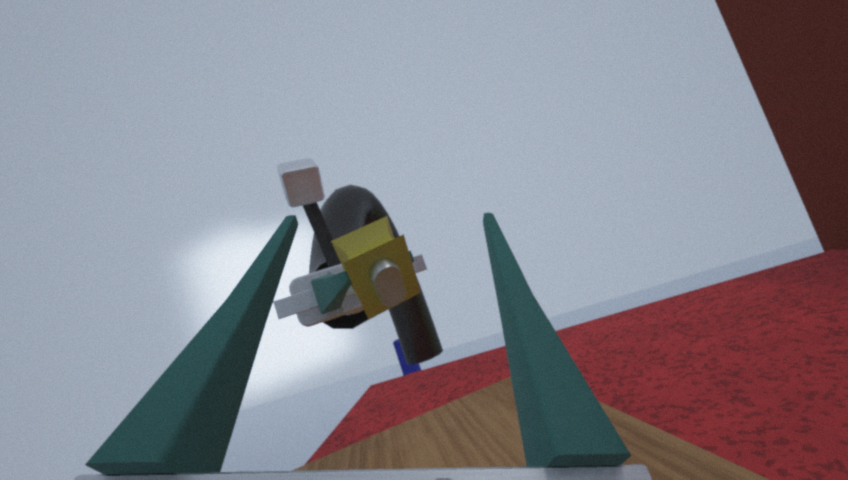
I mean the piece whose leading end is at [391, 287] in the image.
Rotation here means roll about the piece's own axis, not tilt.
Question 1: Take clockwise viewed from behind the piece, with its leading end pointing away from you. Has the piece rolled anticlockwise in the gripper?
No
